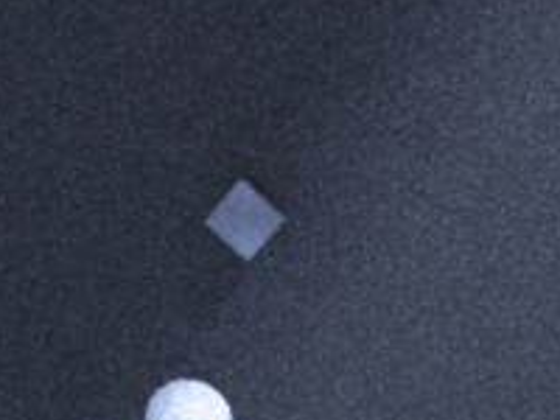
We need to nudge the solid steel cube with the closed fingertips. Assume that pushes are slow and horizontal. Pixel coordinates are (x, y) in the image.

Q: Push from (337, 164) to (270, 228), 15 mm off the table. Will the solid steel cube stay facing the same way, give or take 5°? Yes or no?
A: No
